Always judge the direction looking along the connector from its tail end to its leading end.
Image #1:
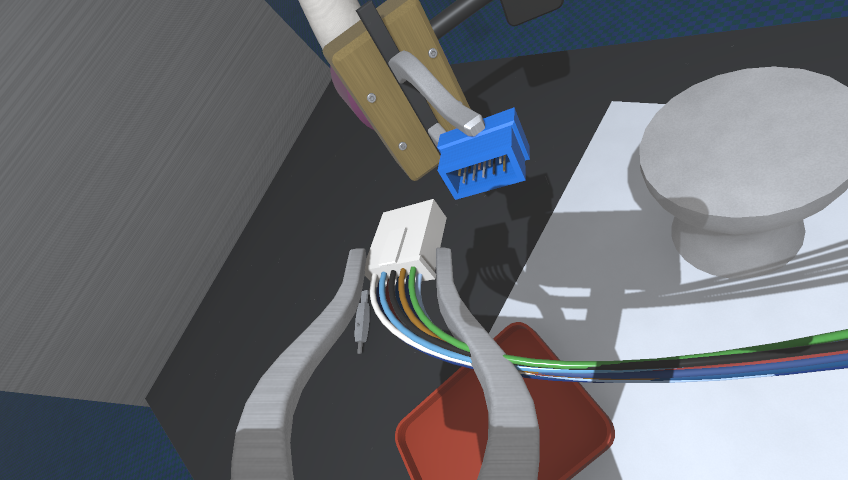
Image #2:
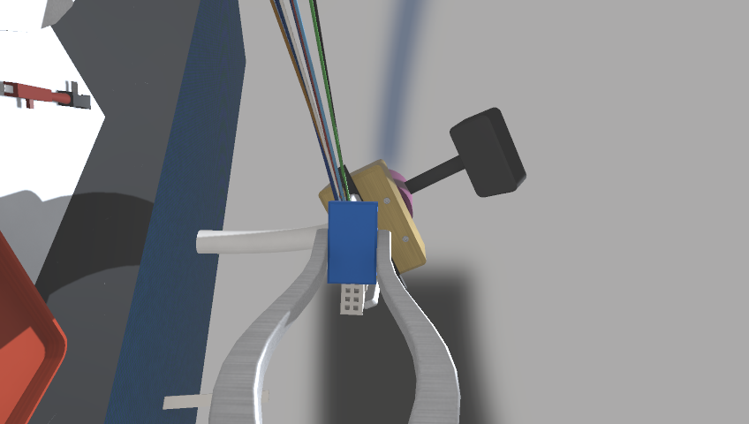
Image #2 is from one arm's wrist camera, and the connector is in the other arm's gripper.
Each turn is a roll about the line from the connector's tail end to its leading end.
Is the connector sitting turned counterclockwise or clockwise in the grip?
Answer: Counterclockwise
